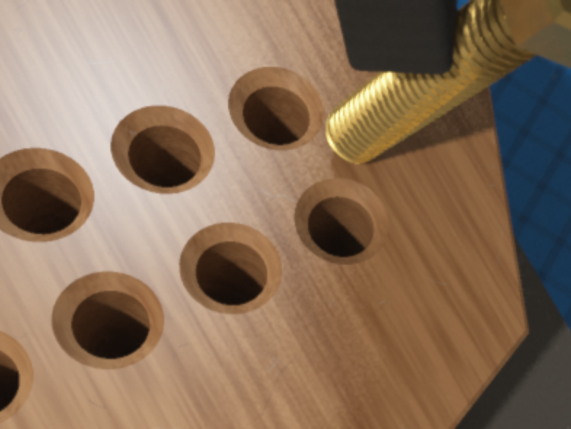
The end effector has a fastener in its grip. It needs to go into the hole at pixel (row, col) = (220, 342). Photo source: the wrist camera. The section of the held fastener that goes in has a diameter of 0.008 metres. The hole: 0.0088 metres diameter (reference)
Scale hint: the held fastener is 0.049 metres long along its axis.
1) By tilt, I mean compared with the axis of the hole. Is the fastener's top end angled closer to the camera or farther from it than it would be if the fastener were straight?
It's angled closer to the camera.
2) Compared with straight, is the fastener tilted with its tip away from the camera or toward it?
It's tilted with its tip away from the camera.
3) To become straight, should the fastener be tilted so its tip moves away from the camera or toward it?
It should be tilted so its tip moves toward the camera.
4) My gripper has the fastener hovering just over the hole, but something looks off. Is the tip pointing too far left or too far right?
Too far left.
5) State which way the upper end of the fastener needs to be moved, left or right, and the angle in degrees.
Left, 21 degrees
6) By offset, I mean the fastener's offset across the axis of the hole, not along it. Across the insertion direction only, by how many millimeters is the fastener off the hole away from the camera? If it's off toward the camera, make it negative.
+11.0 mm
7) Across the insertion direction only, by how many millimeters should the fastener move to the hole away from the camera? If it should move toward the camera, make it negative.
-11.0 mm
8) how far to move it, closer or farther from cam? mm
closer, 11.0 mm
